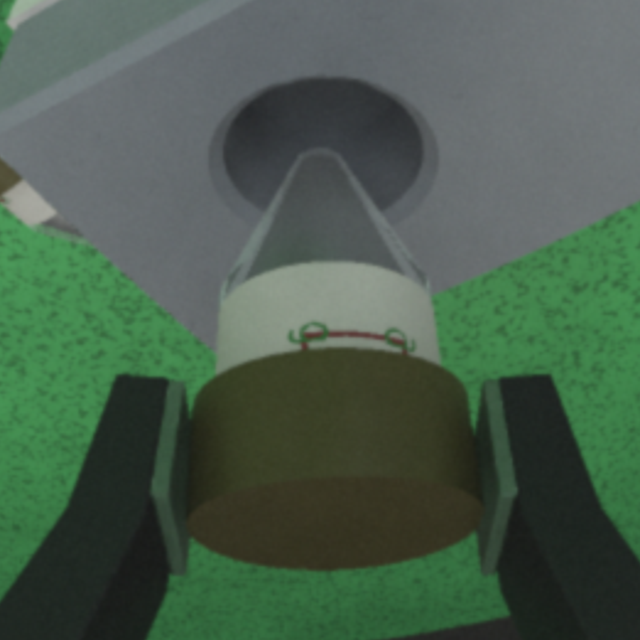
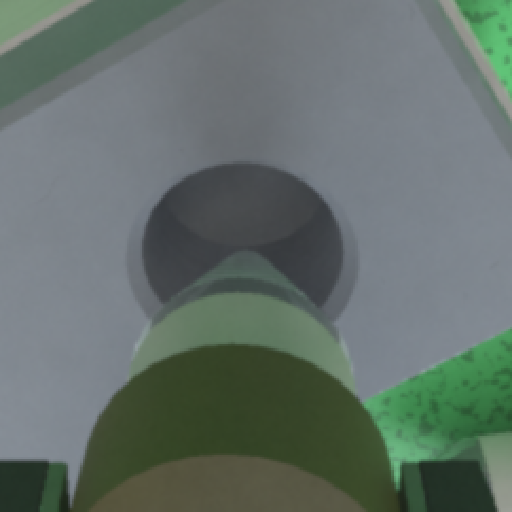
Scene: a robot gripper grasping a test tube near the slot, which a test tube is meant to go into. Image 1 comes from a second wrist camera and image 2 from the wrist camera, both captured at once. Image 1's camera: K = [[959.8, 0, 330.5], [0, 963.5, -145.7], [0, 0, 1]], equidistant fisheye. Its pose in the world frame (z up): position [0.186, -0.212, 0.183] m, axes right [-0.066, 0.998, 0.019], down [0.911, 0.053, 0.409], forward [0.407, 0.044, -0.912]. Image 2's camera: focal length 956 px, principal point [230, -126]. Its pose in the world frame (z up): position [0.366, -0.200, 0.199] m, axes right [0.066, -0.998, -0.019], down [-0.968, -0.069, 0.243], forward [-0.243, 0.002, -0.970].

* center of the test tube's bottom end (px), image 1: [319, 162]
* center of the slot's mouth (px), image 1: [323, 166]
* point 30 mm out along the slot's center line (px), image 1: [326, 333]
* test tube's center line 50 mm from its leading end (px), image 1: [334, 495]
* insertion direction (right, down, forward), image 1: [-0.02, -0.41, 0.91]
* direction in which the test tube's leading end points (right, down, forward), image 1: [-0.04, -0.50, 0.86]
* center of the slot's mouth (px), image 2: [242, 262]
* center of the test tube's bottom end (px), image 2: [246, 271]
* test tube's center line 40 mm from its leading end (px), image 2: [236, 492]
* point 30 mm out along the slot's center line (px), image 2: [240, 434]
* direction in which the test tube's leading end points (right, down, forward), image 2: [0.04, -0.14, 0.99]
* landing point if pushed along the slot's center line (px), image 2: [246, 269]
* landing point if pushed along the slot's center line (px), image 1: [319, 160]

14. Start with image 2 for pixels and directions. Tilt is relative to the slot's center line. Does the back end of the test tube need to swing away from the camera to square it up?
Yes

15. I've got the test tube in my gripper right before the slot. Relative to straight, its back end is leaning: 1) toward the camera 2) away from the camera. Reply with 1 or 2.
1

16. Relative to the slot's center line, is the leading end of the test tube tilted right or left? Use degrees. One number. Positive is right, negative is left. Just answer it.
1

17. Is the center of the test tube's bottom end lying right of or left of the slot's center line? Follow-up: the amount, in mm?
right, 0.6 mm

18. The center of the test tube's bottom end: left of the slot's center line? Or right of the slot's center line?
right

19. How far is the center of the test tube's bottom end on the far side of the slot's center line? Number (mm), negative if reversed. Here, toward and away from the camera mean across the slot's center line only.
1.2
